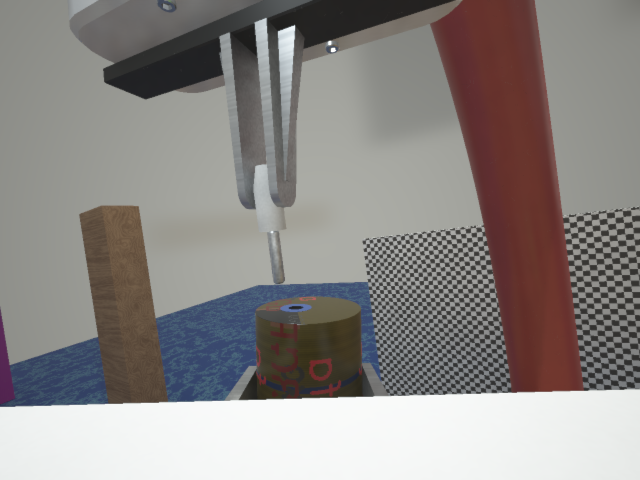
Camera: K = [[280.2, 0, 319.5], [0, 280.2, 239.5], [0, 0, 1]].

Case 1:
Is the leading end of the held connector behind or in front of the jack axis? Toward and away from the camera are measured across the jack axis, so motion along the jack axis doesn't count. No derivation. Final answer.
behind
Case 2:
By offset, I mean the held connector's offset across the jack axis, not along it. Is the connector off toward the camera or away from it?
away
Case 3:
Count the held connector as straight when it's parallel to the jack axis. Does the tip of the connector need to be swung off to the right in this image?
No.
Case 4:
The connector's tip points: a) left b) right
b
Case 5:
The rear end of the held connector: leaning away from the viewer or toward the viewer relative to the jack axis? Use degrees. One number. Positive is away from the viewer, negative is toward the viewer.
-6
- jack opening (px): (296, 307)
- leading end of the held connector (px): (279, 282)
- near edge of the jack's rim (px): (296, 309)
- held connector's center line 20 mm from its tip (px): (272, 224)
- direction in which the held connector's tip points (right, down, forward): [0.10, 0.99, 0.13]
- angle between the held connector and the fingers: 6°
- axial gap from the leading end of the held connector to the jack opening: 6.6 mm
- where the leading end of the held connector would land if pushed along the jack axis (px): (279, 302)
